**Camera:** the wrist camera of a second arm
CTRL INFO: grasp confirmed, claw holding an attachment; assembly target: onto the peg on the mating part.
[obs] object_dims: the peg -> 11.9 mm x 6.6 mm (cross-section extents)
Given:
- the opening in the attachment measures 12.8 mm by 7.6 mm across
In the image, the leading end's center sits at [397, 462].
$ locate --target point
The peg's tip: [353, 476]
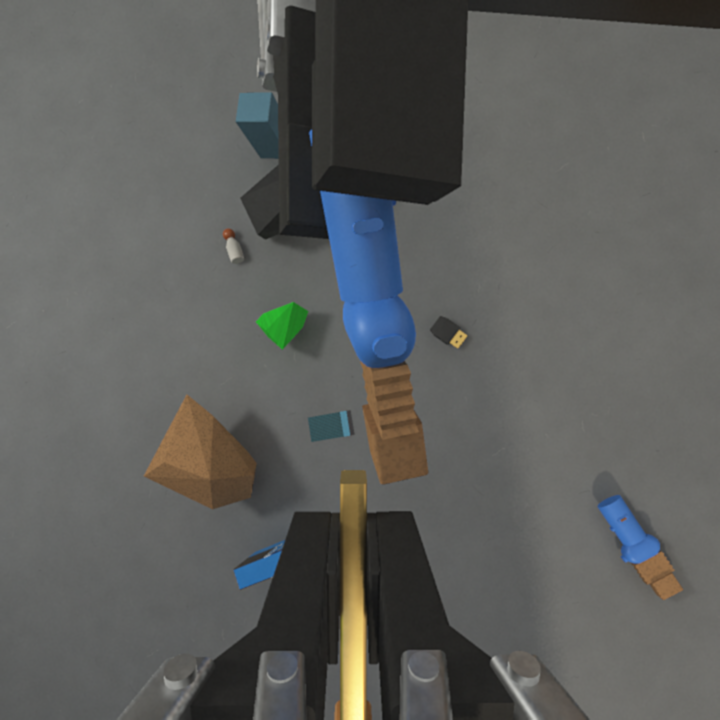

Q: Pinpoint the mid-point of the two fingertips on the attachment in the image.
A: [354, 214]

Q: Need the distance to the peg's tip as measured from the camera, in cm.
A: 11.5 cm

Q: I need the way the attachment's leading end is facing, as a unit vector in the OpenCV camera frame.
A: [0.16, 0.94, 0.31]

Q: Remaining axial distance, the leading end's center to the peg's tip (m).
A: 0.0037 m

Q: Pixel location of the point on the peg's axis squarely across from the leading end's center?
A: [353, 462]

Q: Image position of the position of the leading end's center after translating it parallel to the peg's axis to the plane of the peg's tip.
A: [397, 476]

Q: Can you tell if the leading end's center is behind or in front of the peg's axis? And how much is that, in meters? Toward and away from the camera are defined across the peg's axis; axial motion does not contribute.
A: 0.0007 m behind

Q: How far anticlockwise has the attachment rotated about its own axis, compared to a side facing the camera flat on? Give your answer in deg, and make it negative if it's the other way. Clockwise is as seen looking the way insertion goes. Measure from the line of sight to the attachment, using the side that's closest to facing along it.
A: 8

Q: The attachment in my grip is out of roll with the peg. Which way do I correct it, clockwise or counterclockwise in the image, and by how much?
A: Clockwise, by 5°.

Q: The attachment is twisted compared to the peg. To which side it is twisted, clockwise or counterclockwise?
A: Counterclockwise

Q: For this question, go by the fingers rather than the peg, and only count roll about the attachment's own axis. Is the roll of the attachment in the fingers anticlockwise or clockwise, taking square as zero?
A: Clockwise

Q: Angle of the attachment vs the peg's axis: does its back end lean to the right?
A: No

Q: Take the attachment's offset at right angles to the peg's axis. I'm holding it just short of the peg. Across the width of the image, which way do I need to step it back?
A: To the left.

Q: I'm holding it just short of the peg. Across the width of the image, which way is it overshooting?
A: To the right.

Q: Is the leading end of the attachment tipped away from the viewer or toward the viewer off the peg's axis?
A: Away

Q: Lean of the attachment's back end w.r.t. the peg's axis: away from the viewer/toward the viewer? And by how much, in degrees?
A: 17° toward
